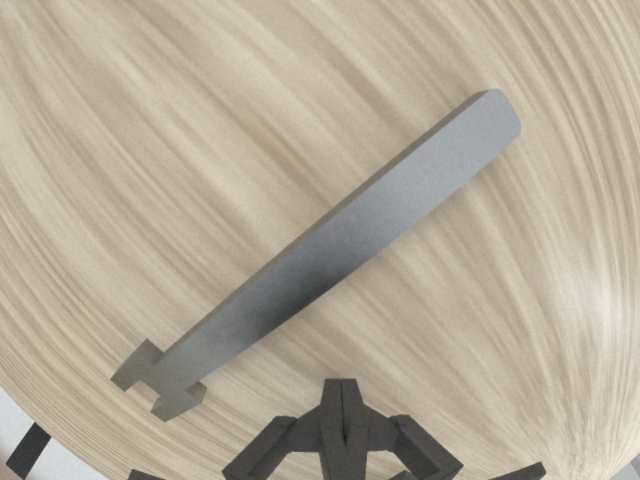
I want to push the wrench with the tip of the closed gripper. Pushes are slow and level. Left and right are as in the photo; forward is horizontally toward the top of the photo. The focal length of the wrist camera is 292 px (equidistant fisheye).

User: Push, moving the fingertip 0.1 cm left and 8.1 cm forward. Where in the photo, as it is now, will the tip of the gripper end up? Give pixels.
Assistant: [345, 192]

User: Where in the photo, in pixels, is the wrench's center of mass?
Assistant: [247, 314]

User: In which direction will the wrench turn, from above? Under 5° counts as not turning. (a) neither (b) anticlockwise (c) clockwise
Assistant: b

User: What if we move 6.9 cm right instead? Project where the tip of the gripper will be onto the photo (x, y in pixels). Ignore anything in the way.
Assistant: [486, 374]
